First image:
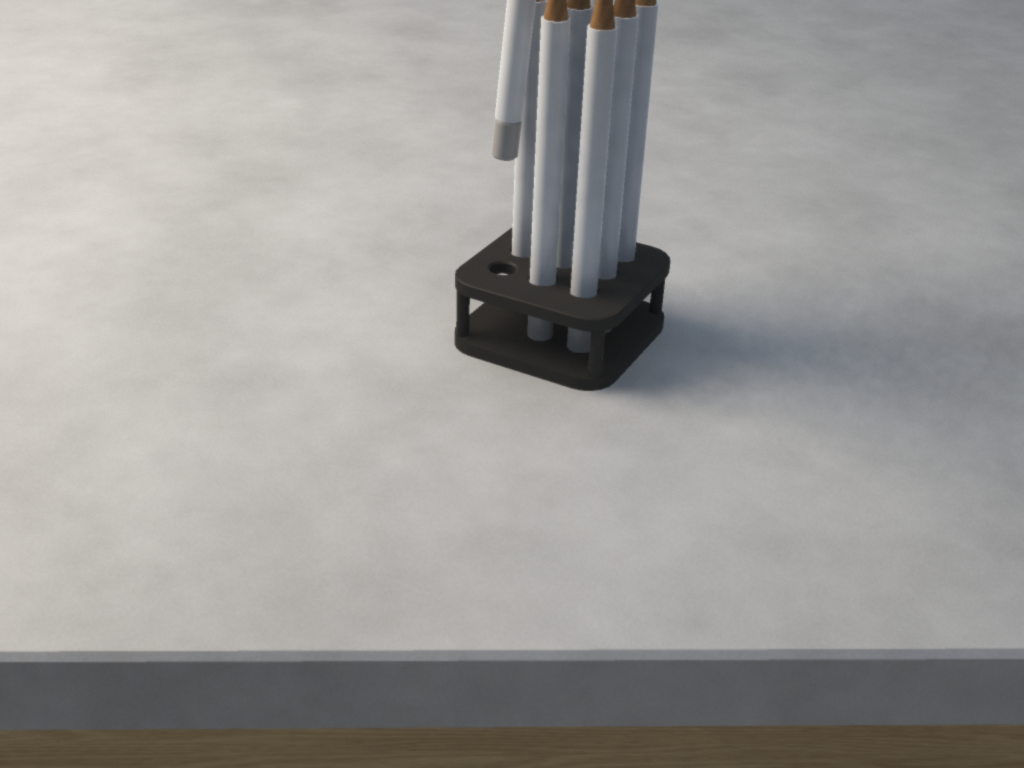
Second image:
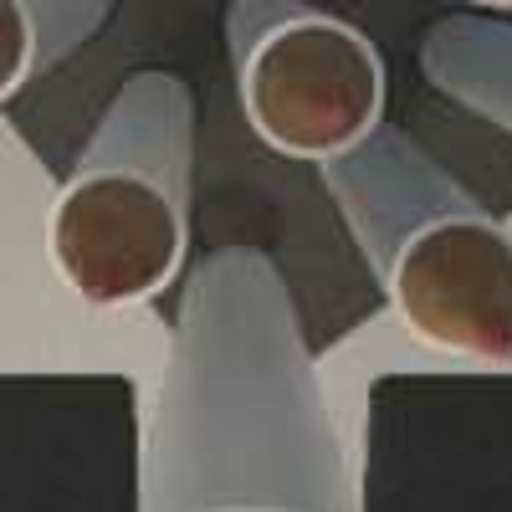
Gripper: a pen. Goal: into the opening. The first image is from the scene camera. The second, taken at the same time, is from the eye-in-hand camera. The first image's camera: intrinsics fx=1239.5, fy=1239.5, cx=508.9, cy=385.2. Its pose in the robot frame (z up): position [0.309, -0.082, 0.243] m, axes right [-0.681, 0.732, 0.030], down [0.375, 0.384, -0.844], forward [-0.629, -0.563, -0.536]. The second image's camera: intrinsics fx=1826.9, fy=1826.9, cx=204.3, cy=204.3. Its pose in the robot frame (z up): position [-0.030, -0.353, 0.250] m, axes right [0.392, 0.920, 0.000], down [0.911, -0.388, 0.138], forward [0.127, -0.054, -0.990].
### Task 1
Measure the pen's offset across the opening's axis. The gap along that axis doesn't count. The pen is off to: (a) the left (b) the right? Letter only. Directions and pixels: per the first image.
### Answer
a

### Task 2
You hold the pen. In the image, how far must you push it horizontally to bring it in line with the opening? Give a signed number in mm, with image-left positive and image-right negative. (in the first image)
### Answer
-0.8 mm

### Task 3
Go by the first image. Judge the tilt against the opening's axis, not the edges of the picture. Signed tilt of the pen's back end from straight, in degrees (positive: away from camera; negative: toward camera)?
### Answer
+2.9°

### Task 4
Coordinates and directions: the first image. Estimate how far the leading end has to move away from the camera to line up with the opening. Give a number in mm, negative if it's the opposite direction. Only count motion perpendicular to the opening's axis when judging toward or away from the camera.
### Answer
-0.8
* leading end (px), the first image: [504, 157]
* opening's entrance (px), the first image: [503, 267]
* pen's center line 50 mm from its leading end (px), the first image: [519, 15]
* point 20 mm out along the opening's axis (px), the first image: [504, 218]
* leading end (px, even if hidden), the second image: [235, 293]
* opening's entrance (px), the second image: [238, 223]
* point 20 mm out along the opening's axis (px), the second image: [241, 249]
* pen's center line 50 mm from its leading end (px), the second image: [238, 361]
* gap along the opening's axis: 43.6 mm
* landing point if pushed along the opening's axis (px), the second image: [229, 226]
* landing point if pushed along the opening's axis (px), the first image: [500, 266]
